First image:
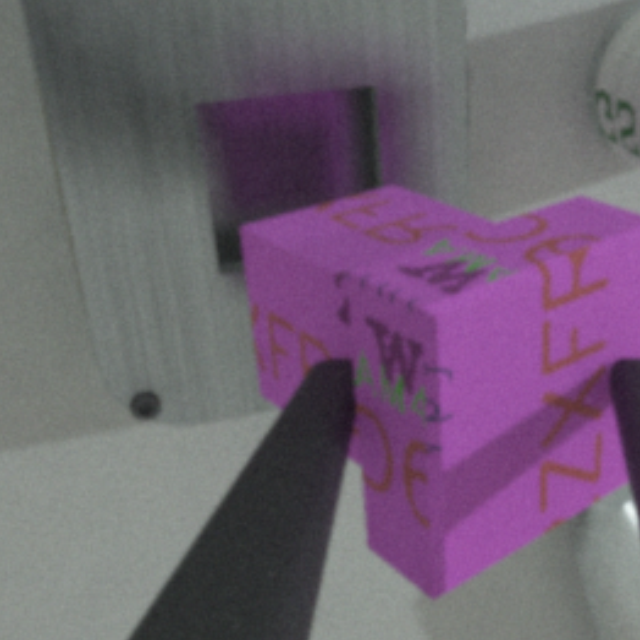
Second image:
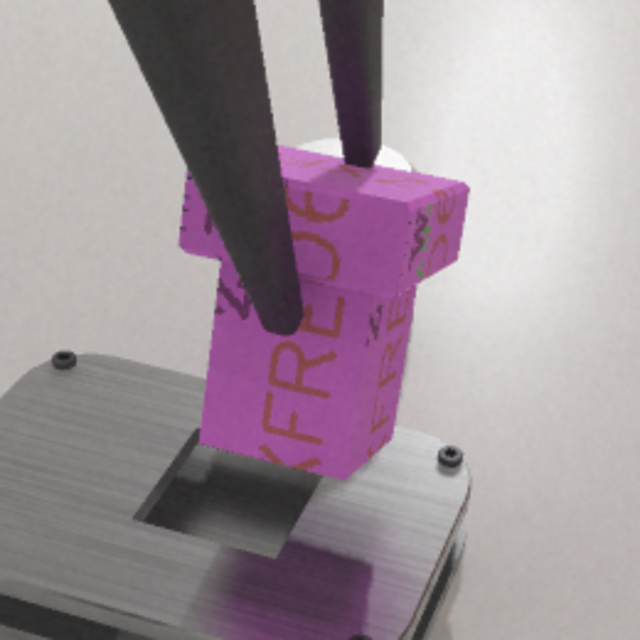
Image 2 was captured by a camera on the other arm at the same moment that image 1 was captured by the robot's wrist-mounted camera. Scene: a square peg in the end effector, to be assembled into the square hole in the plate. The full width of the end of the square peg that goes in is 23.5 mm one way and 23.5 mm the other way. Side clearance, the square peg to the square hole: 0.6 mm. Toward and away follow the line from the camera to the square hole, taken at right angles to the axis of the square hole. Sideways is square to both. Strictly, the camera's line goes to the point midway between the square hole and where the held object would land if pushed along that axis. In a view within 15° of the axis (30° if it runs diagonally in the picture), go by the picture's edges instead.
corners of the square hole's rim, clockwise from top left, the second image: (196, 427), (331, 461), (275, 558), (131, 519)
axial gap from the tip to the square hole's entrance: 13.1 mm

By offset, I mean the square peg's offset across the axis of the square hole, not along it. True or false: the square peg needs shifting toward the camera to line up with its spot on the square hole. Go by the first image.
True

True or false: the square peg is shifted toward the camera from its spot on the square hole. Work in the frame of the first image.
False
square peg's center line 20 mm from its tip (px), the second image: (316, 317)
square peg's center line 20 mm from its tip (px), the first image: (421, 337)
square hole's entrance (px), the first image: (296, 181)
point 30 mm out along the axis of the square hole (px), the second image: (228, 340)
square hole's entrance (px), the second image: (234, 489)
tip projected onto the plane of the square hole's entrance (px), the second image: (298, 503)
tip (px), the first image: (328, 288)

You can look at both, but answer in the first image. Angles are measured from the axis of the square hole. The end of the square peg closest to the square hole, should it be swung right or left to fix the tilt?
It should be swung right.
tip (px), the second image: (299, 441)
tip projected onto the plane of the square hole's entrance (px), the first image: (310, 252)
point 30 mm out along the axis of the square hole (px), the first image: (343, 259)
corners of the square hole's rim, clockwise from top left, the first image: (193, 103), (376, 85), (387, 249), (219, 275)
